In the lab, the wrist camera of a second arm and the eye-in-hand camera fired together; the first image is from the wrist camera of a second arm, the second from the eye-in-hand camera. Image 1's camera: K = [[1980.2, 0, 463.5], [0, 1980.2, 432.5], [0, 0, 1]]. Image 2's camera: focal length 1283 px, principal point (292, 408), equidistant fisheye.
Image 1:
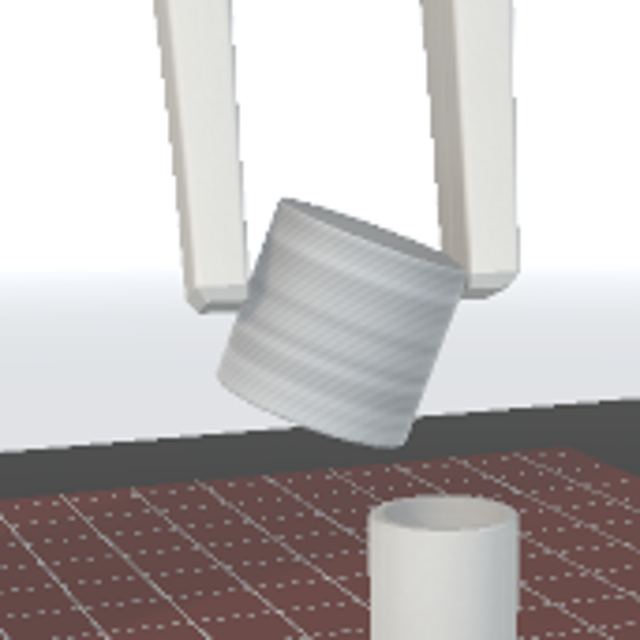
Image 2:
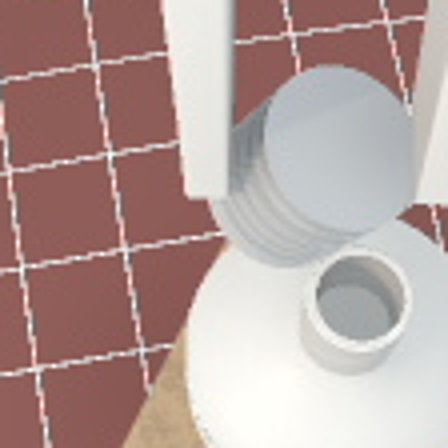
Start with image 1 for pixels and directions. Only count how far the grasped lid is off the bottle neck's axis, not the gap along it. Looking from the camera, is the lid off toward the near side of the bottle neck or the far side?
Far side
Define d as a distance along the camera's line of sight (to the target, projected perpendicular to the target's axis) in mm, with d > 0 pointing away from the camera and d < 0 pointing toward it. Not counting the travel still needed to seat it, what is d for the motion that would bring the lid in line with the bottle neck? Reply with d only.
-9.4
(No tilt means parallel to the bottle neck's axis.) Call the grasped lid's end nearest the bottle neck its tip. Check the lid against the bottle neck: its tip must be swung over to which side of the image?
Right
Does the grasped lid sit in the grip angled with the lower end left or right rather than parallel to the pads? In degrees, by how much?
Left, 22 degrees
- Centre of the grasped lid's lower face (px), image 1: (310, 409)
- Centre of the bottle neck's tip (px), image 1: (443, 512)
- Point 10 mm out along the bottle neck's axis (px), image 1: (444, 415)
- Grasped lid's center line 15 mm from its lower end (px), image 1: (359, 275)
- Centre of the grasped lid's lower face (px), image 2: (279, 192)
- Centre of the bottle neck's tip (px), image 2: (360, 297)
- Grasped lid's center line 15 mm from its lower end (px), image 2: (328, 158)
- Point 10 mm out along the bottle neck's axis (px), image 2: (369, 276)
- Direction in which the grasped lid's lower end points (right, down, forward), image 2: [-0.41, 0.13, 0.90]
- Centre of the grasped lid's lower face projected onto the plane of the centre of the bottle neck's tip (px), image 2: (276, 214)
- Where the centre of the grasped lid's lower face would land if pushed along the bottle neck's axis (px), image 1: (311, 491)
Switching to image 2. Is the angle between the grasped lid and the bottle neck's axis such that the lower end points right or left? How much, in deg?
Left, 20 degrees
